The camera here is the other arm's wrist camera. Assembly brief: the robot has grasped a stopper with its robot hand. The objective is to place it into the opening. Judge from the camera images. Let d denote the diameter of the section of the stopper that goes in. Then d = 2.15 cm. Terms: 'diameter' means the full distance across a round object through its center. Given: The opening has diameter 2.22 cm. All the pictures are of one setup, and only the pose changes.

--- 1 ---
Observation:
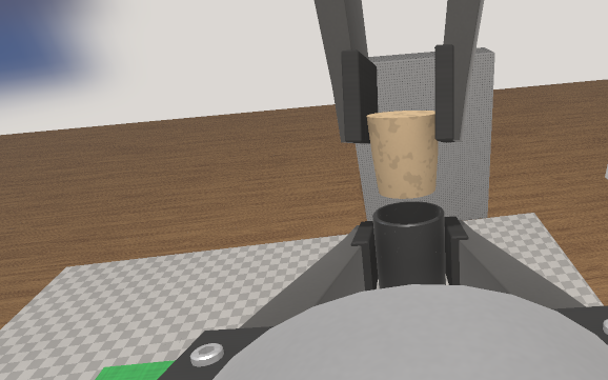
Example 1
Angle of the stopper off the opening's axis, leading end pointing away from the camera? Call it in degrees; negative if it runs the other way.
0
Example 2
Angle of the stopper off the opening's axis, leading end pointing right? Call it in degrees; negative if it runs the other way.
0
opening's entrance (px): (408, 212)

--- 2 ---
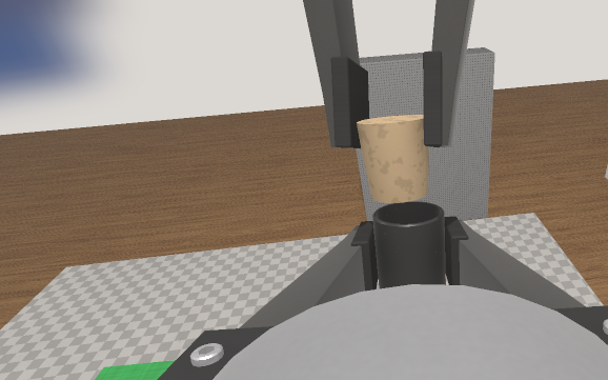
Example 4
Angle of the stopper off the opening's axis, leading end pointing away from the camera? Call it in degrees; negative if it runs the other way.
0
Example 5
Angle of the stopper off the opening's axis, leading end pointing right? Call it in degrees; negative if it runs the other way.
2
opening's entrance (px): (408, 212)
